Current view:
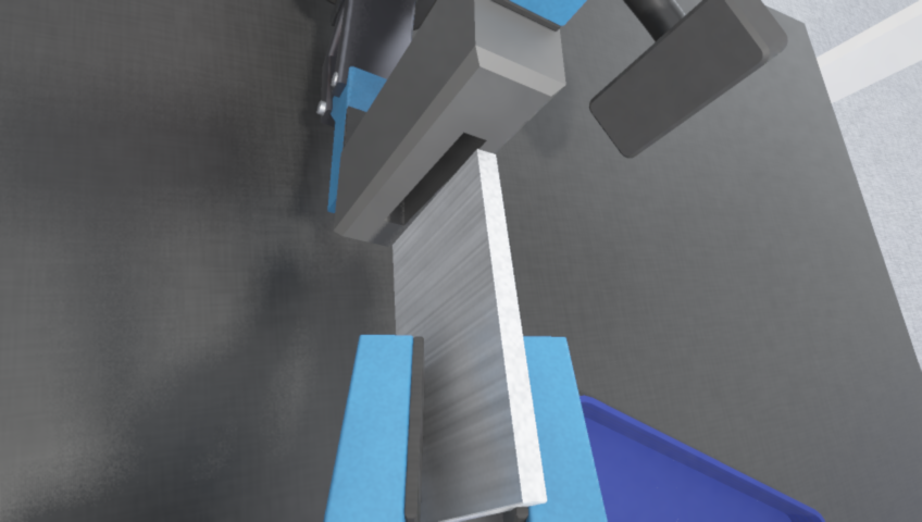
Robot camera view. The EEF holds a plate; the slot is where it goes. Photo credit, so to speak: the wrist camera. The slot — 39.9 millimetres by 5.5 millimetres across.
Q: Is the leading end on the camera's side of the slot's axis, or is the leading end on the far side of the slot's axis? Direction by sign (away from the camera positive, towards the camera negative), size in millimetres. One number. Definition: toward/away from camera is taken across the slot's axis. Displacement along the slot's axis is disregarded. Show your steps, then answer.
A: Leading end at (438, 204), slot at (429, 185)
Gap along the axis ≈ 6.8 mm
Pushed straight in, it lands at (438, 177)
Its miss has a component of 7.9 px towards the camera
Scale that way ≈ 2.5 px/mm
Offset = 7.9 / 2.5 = 3.2 mm
Answer: -3.2
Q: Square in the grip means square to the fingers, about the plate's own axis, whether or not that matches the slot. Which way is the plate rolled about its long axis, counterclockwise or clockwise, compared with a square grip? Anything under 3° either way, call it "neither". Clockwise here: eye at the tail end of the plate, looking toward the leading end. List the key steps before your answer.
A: Across its leading end, its midline runs from (429, 201) to (446, 206)
Square in the fingers, that would run from (428, 204) to (448, 203)
So it's rolled about 28° clockwise
Answer: clockwise
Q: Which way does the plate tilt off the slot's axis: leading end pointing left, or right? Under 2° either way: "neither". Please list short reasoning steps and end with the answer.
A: Leading end at (438, 204)
50 mm back along its center line: (458, 443)
If it were straight, that would be at (436, 446)
The difference has a component of 22.0 px right
At about 5.69 px/mm, that's 22.0 / 5.69 = 3.9 mm
Its tail end leans asin(3.9 / 50) = 4° that way, so its leading end points left
Answer: left
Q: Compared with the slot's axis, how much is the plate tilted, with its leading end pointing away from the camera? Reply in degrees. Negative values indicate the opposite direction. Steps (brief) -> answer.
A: If it were straight, the plate would be seen about 59° from end-on
It's seen about 56° from end-on
Its tail end leans 59 - 56 = 3° towards the camera, so its leading end points away from the camera
Answer: +3
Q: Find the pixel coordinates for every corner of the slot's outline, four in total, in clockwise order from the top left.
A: (463, 132), (487, 140), (403, 225), (383, 220)
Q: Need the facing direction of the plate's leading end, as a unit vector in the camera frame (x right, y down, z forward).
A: [-0.09, -0.88, 0.47]
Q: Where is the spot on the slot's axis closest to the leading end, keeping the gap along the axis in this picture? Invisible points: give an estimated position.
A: (429, 211)
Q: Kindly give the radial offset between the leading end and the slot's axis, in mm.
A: 3.7 mm
